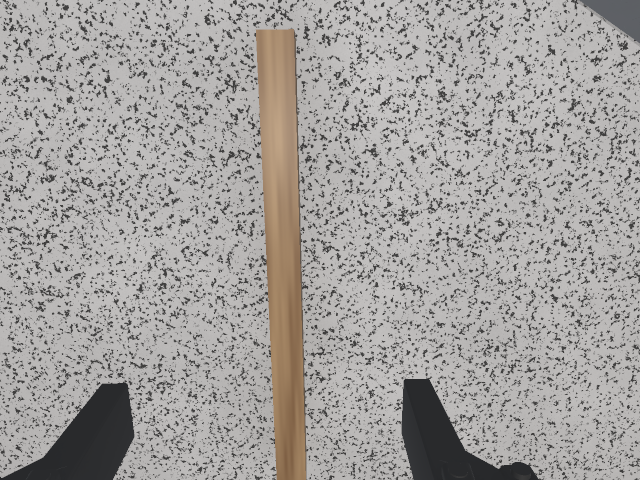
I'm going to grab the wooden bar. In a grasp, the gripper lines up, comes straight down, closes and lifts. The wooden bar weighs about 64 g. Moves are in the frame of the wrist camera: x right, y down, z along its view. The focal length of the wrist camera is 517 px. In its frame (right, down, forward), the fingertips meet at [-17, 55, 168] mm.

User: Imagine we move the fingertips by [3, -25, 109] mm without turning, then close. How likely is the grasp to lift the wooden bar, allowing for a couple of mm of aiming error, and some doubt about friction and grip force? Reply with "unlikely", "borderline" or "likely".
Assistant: likely
